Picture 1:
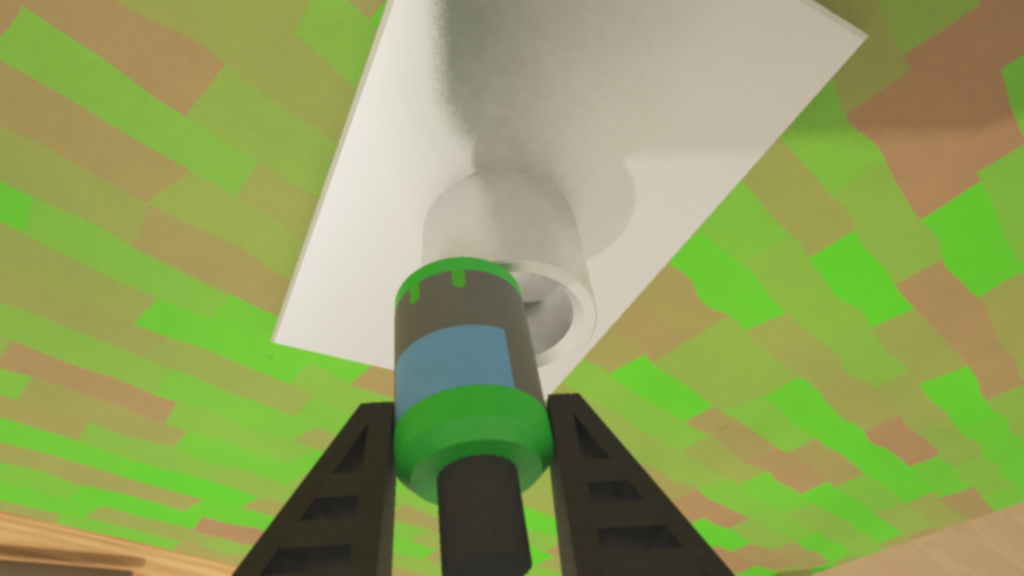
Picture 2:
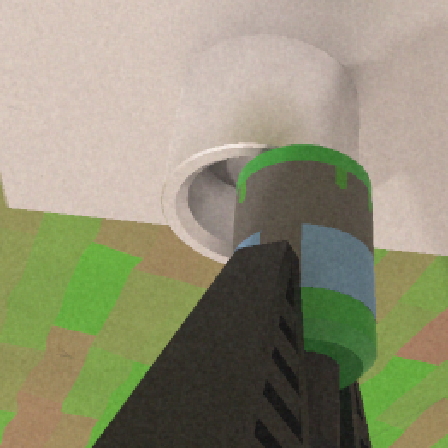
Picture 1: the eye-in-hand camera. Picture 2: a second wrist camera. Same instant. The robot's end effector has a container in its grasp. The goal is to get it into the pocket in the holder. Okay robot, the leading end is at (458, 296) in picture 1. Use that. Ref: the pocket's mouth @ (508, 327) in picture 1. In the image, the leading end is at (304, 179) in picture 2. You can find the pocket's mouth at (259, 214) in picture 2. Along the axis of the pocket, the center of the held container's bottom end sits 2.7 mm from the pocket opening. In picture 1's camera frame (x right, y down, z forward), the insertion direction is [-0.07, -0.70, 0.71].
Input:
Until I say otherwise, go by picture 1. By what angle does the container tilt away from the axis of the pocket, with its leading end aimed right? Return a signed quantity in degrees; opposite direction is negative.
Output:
-4
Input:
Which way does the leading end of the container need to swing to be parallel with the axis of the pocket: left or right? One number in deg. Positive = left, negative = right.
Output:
-4
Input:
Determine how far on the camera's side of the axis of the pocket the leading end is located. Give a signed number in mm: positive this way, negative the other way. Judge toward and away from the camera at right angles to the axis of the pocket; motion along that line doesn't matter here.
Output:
11.7
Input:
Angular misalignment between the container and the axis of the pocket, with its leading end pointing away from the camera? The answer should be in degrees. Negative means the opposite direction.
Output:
1
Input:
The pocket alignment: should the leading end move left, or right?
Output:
Right
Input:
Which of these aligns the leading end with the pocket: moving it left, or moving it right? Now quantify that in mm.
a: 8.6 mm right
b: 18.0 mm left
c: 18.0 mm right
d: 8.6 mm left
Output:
a
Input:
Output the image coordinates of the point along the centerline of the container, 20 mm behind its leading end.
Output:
(468, 393)
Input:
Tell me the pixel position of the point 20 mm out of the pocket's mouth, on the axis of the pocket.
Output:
(517, 420)
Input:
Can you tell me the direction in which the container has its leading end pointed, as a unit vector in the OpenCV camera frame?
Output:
[-0.14, -0.69, 0.71]
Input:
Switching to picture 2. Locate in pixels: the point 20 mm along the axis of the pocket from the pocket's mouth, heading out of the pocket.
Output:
(249, 312)
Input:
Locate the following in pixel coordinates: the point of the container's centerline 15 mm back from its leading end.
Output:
(303, 258)
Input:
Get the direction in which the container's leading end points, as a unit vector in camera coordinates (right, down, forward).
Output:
[-0.04, -0.83, 0.55]
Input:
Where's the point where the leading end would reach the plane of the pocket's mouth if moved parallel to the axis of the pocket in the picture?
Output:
(305, 166)
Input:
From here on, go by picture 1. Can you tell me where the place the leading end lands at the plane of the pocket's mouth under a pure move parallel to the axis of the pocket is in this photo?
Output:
(457, 285)
